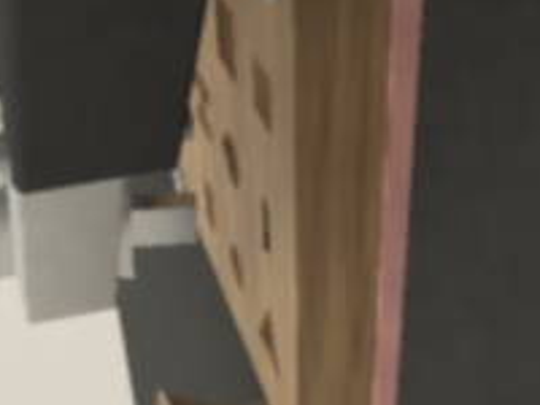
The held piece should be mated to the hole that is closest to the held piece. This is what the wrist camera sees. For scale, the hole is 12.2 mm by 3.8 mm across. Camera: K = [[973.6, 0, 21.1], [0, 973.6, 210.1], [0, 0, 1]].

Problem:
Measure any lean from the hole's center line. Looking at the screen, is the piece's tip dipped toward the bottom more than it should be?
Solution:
Yes

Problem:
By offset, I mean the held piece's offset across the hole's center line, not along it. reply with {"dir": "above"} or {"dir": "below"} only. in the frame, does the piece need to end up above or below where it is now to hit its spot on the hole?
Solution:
{"dir": "below"}

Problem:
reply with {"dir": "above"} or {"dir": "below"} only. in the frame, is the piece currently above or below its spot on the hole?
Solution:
{"dir": "above"}
